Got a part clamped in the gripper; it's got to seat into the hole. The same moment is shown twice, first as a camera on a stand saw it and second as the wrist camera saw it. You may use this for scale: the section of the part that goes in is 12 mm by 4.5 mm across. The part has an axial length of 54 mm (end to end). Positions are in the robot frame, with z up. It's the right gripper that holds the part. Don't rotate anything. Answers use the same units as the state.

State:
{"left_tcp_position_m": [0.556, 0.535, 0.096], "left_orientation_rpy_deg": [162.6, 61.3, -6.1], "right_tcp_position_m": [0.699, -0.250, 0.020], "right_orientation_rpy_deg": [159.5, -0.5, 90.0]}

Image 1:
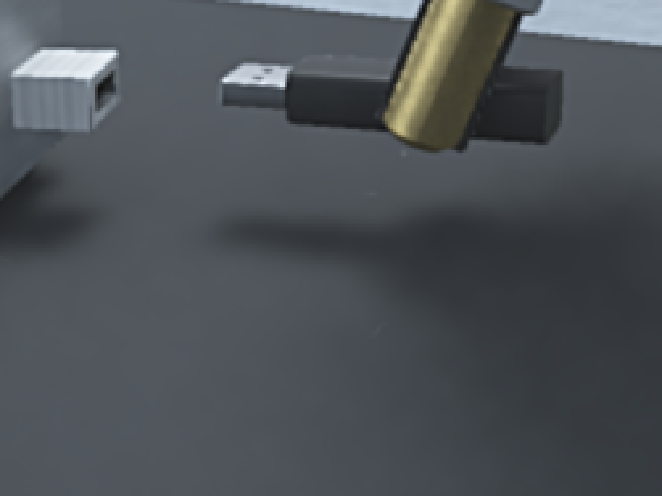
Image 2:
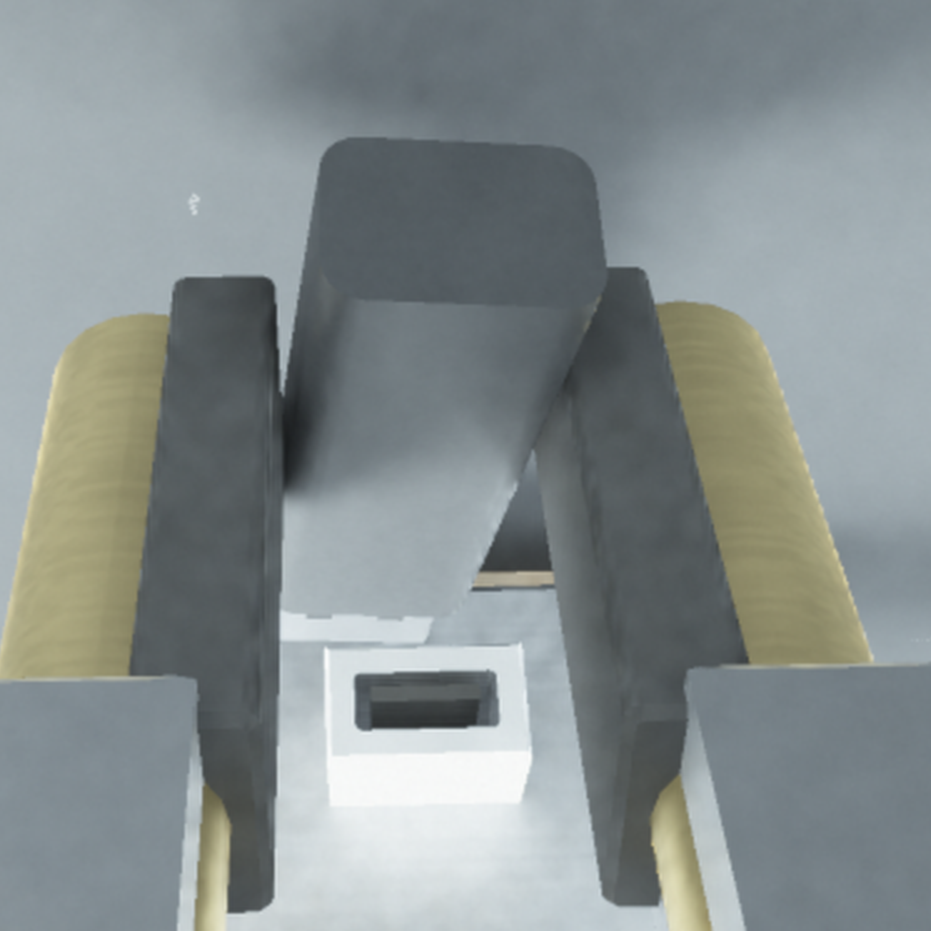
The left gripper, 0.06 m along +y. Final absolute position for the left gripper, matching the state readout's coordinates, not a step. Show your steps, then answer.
Now at [0.556, 0.535, 0.096]
Move by [0.000, 0.060, 0.000]
x: 0.556 + 0.000 = 0.556
y: 0.535 + 0.060 = 0.595
z: 0.096 + 0.000 = 0.096
=> [0.556, 0.595, 0.096]
